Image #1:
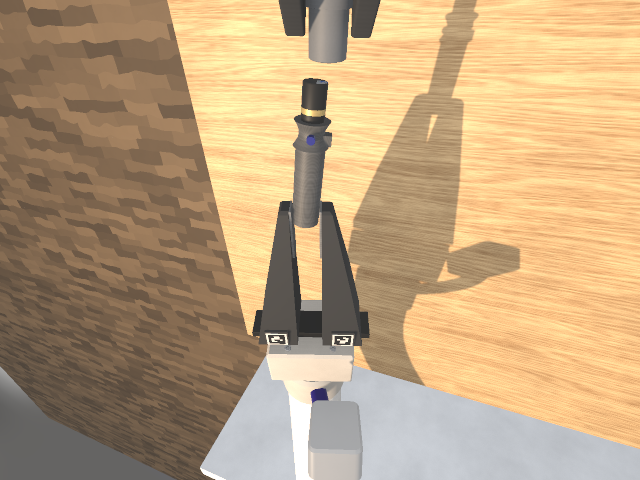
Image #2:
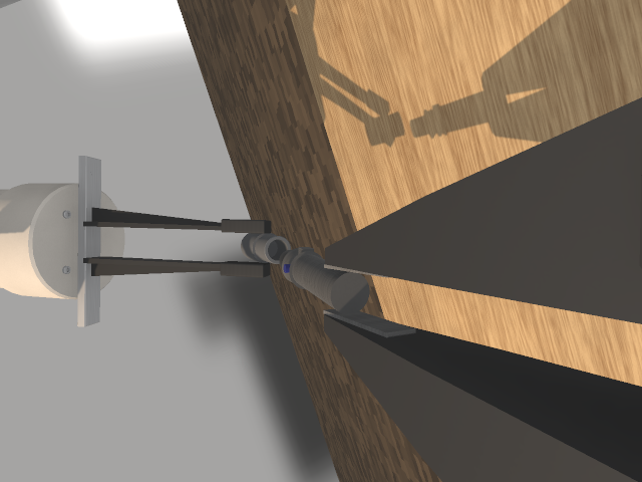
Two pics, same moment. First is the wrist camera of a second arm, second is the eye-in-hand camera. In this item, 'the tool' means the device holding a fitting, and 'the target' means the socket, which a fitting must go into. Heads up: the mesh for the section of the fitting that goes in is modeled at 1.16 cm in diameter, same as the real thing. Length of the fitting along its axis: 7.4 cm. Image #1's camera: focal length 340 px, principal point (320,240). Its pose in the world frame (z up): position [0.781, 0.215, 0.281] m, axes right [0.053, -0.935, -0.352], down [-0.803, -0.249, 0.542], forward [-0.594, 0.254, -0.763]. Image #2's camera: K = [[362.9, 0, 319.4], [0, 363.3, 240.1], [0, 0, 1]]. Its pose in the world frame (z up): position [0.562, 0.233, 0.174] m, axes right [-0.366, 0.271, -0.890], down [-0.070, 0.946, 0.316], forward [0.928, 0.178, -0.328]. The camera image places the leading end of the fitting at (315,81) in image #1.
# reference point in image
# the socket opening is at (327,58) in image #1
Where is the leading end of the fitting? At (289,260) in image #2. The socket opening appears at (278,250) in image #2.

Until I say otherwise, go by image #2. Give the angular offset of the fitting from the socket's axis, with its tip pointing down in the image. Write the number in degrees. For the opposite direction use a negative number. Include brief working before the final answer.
Tip at (289,260)
50 mm back along its center line: (324,279)
If it were straight, that would be at (334,271)
The difference has a component of 9.9 px down in the image
At about 2.43 px/mm, that's 9.9 / 2.43 = 4.1 mm
Its tail end leans asin(4.1 / 50) = 5° that way, so its tip points up in the image
Final answer: -5
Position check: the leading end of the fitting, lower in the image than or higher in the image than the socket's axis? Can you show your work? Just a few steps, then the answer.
Tip at (289,260), socket at (278,250)
Gap along the axis ≈ 10.0 mm
Pushed straight in, it lands at (282,258)
Its miss has a component of 7.6 px down in the image
Scale that way ≈ 1.79 px/mm
Offset = 7.6 / 1.79 = 4.2 mm
Final answer: Lower
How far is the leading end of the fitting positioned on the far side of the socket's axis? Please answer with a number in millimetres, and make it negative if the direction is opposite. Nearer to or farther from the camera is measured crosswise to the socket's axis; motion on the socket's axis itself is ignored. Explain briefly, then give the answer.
Image #2: tip at (289,260), socket at (278,250)
Image #1: tip at (315,81), socket at (327,58)
Let g be the gap along the axis, d the offset away from image #2's camera, and s the offset downward in image #2
s ≈ 4.2 mm
In image #2 it looks 7.0 mm out along the axis: 0.35 g + 0.94 d - 0.03 s = 7.0
In image #1 it looks 9.0 mm out along the axis: 0.97 g - 0.22 d + 0.05 s = 9.0
Solving: g = 9.9 mm, d = 3.9 mm
Final answer: 3.9
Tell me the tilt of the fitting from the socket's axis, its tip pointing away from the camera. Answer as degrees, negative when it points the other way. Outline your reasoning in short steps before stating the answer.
If it were straight, the fitting would be seen about 22° from end-on
It's seen about 19° from end-on
Its tail end leans 22 - 19 = 3° toward the camera, so its tip points away from the camera
Final answer: 3
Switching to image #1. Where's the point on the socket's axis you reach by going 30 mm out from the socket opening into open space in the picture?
(325,127)
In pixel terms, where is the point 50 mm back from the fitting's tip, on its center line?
(308,182)
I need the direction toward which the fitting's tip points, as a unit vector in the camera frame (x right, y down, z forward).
[0.09, -0.80, -0.59]
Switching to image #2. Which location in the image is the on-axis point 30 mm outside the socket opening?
(299,254)
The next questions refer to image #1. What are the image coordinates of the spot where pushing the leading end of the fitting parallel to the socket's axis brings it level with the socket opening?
(315,56)
